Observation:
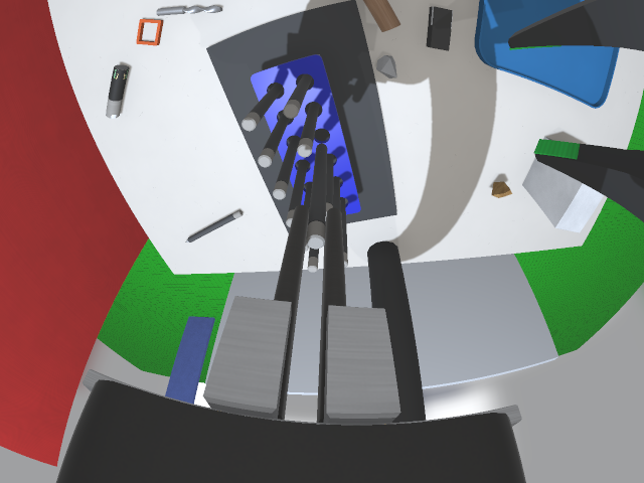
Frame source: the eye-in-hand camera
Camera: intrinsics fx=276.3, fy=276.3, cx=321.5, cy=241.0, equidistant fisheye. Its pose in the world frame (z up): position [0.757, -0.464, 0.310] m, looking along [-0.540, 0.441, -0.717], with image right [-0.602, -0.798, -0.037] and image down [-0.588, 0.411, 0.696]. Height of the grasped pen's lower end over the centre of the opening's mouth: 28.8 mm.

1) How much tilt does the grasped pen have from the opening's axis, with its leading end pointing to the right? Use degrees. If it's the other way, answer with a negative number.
-0.5
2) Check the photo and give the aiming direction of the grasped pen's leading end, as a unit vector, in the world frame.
[-0.02, 0.03, -1.00]
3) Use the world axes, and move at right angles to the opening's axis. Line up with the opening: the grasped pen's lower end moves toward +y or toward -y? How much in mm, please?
+y, 3.7 mm
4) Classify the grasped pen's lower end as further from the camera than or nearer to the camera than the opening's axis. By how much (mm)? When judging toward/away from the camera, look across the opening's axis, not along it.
nearer, 4.2 mm
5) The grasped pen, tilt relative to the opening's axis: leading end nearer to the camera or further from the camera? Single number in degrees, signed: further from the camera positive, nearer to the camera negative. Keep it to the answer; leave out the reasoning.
2.0
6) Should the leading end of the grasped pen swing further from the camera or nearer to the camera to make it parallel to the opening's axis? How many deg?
nearer, 2.0 deg
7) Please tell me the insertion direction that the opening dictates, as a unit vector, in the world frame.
[0.00, 0.00, -1.00]
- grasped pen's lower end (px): (322, 143)
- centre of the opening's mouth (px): (321, 136)
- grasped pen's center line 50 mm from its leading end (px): (320, 167)
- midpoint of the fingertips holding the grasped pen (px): (317, 219)
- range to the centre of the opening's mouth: 28.6 cm
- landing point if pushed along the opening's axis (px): (323, 132)
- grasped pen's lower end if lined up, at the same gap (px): (320, 147)
